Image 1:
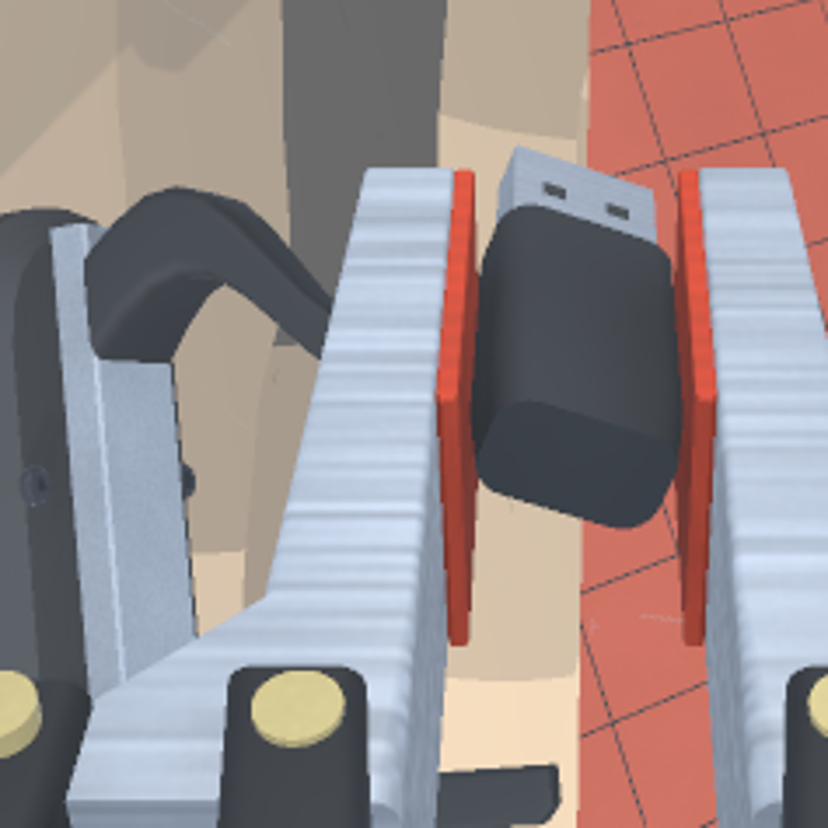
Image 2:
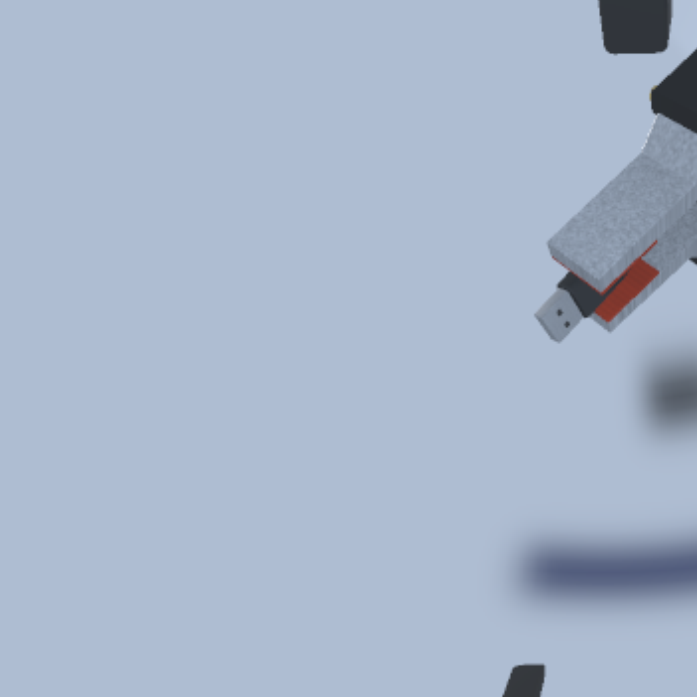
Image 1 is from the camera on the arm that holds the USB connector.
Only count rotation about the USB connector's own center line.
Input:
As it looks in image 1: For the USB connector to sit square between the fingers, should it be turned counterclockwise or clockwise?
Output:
counterclockwise
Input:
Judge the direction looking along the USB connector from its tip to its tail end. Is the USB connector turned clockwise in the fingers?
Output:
no
